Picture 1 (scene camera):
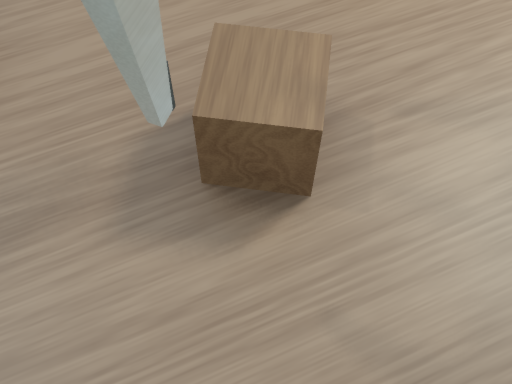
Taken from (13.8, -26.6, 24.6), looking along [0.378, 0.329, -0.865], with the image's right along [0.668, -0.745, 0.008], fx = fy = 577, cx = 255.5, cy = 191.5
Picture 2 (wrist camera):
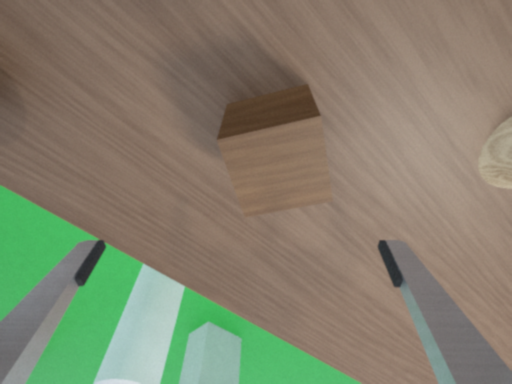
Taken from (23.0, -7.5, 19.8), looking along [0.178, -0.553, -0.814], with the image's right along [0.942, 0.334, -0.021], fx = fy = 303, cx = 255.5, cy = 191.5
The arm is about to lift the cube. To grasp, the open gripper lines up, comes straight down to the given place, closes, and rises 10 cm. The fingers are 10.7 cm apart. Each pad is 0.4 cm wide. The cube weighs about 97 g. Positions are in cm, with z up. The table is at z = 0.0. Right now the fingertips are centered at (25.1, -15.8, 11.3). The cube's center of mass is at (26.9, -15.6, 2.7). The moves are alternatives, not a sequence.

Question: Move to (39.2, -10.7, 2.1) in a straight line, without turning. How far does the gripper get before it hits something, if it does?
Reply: About 11.3 cm

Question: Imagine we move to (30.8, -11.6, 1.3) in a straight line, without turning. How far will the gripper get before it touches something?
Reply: About 7.3 cm

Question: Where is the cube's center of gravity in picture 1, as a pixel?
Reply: (264, 112)

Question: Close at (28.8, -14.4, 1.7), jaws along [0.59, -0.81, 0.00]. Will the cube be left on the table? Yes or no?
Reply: No

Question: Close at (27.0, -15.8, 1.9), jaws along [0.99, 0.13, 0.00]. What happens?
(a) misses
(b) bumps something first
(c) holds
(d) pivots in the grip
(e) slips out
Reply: c

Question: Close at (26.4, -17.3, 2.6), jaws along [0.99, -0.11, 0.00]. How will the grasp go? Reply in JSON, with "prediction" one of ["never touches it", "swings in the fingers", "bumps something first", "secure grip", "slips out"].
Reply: {"prediction": "slips out"}

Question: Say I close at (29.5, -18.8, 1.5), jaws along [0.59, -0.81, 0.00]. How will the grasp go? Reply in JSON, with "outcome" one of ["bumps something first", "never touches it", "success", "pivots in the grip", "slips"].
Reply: {"outcome": "bumps something first"}

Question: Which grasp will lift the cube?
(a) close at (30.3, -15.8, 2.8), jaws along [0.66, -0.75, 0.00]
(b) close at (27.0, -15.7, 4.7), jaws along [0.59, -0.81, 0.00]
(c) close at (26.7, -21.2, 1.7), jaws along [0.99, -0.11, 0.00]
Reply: (b)

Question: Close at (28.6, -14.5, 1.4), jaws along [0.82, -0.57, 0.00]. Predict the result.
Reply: It slips out as the fingers close.

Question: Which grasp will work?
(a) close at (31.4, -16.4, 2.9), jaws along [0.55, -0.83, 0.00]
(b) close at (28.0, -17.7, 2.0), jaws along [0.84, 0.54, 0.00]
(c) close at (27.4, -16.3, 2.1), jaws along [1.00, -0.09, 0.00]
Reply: (b)
